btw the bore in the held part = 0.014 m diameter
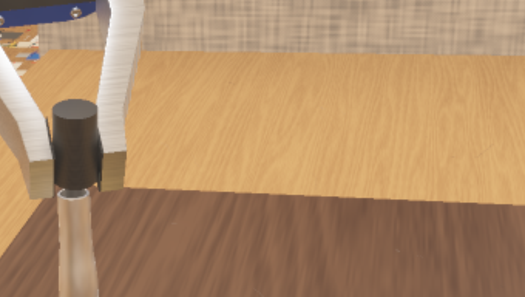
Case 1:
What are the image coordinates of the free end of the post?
(73, 193)

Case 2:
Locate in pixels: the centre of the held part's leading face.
(75, 179)

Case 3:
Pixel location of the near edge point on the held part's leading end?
(75, 190)

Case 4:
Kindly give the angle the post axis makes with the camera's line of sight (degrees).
68 degrees

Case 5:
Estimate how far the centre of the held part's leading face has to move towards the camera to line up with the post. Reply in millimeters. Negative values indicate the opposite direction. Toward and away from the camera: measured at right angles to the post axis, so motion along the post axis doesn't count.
2

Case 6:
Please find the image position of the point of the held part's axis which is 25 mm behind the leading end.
(75, 119)

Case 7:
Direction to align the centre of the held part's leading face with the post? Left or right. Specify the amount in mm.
left, 1 mm

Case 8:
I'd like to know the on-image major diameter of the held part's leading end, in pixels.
44 px

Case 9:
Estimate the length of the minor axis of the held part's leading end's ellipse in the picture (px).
22 px

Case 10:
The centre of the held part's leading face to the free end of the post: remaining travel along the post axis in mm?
5 mm

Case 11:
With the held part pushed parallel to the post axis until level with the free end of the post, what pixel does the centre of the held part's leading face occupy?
(75, 191)

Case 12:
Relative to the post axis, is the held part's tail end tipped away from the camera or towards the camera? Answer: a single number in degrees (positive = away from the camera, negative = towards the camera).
-8

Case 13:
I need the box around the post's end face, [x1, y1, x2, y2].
[57, 187, 89, 199]

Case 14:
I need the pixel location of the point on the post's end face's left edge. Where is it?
(57, 194)
